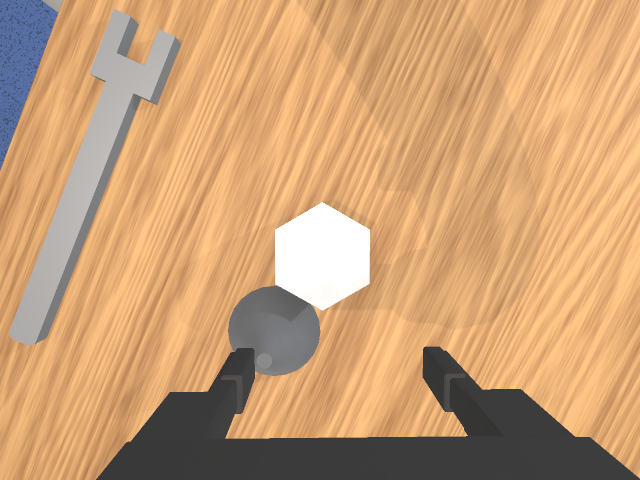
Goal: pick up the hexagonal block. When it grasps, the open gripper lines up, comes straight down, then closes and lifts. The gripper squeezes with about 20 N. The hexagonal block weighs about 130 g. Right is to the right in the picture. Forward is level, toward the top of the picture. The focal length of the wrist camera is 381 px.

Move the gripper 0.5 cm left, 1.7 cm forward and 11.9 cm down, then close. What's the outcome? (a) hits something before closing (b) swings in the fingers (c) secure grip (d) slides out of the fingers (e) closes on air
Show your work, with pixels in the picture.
Open fingertips: [273, 276] and [371, 276]
Their height above the table: 1.6 cm
Way in: clear.
The fingers overlap it by 2.3 cm from their tips.
Width at the pads: 6.3 cm
Once gripped, the pads press on it head-on.
Weight: about 130 g
Center of mass: [322, 253], 1.8 cm horizontally from the middle of where it's gripped
The pads can hold that.
Answer: c
